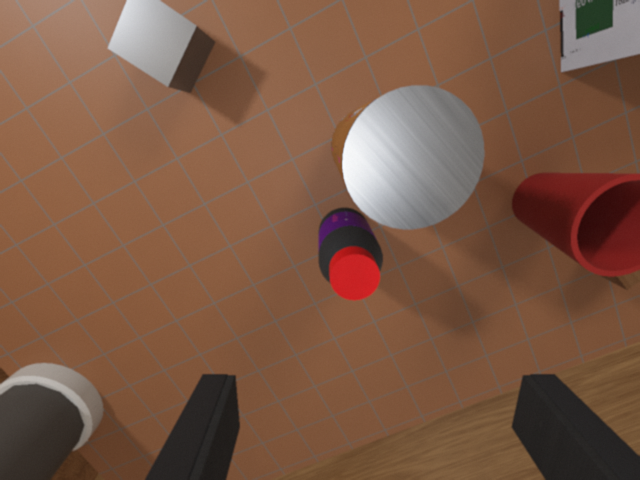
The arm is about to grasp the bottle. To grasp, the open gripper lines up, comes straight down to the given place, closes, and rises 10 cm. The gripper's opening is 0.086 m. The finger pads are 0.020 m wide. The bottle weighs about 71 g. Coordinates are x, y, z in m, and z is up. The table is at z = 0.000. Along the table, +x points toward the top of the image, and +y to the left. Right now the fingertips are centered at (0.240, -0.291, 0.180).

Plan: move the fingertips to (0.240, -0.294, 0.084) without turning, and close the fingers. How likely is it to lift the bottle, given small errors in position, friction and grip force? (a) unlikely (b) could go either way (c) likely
c
